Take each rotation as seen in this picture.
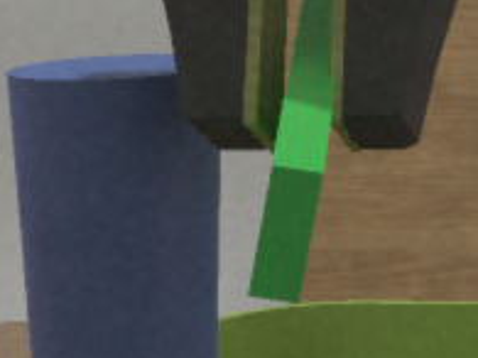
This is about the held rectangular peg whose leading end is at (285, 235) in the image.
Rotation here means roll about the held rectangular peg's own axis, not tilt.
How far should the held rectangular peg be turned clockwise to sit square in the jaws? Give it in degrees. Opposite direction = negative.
-13
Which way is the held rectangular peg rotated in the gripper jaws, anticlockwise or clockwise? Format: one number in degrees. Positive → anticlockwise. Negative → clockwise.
-13
